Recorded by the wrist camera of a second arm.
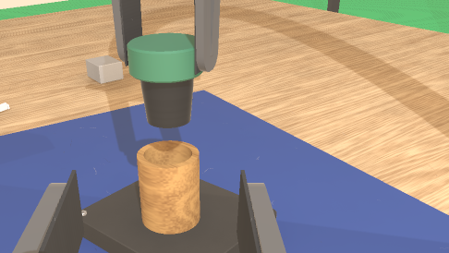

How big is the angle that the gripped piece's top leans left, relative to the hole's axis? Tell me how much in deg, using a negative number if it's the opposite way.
0

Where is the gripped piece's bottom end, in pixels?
(168, 119)

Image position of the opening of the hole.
(167, 153)

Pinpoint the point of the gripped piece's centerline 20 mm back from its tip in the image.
(167, 85)

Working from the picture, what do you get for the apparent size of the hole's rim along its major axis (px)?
48

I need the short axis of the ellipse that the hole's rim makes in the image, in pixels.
21

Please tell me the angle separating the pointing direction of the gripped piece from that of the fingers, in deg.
1

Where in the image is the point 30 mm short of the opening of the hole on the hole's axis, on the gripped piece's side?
(165, 106)

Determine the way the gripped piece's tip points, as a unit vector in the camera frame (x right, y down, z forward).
[0.02, 0.85, 0.53]

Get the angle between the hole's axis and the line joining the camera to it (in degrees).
64

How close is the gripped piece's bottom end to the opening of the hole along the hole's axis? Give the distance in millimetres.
23 mm

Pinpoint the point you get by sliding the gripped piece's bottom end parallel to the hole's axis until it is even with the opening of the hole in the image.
(170, 156)
